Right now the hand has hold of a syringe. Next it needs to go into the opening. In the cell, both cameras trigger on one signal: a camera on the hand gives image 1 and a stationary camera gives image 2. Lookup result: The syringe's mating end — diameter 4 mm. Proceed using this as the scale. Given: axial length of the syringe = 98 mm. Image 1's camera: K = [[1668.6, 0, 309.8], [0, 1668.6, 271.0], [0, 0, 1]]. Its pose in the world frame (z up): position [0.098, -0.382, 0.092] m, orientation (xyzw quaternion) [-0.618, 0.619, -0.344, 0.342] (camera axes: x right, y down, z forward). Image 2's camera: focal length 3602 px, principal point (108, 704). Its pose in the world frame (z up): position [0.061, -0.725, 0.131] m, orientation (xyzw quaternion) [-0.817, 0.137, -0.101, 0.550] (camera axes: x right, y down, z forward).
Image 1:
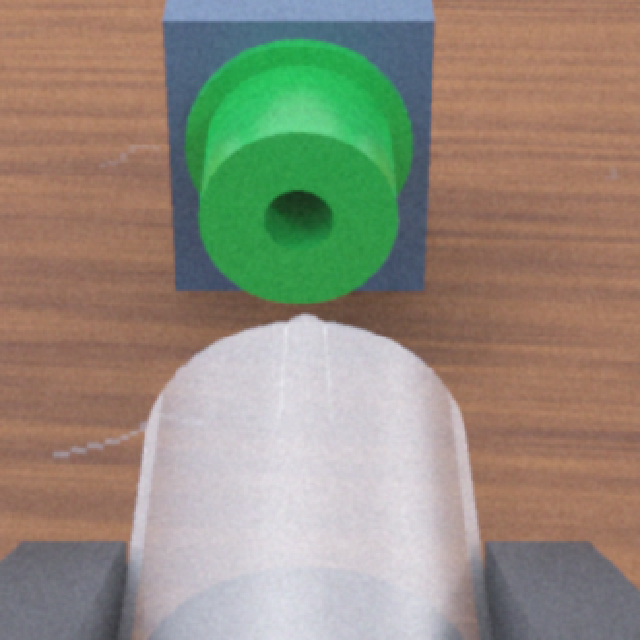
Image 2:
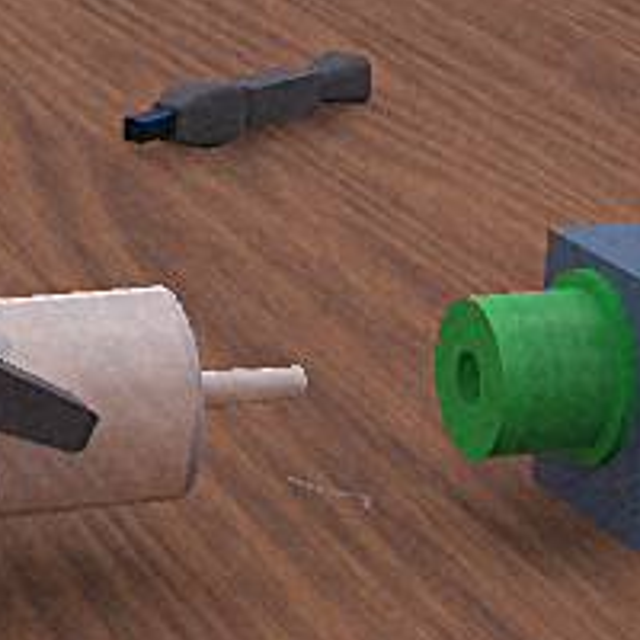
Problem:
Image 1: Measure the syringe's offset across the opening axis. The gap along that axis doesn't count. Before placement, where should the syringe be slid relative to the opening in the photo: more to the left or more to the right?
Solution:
It should be slid more to the left.
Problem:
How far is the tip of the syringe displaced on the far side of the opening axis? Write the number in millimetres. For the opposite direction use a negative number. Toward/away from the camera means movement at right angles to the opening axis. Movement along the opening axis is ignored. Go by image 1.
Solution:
-2
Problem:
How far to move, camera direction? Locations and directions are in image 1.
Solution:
2 mm away from the camera.
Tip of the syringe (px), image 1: (305, 332)
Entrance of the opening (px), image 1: (298, 220)
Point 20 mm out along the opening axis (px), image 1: (297, 348)
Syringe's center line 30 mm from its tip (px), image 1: (305, 598)
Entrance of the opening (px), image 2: (468, 378)
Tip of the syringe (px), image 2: (300, 381)
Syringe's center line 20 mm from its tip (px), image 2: (125, 397)
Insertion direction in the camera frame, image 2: [0.94, -0.11, 0.32]
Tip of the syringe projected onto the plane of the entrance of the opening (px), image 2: (471, 366)
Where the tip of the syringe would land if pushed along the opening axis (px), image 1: (305, 204)
